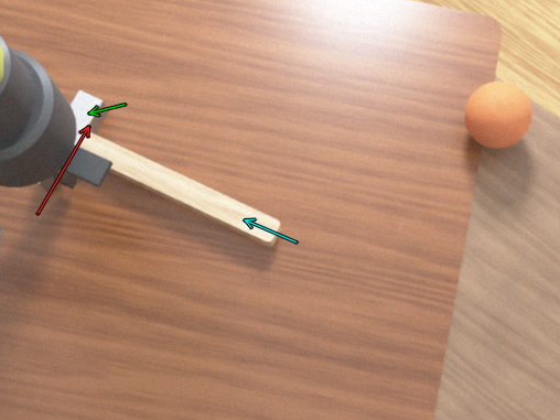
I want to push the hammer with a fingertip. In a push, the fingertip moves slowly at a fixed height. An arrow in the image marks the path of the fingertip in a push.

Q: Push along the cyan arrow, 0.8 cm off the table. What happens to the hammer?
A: It slides along with almost no turn.
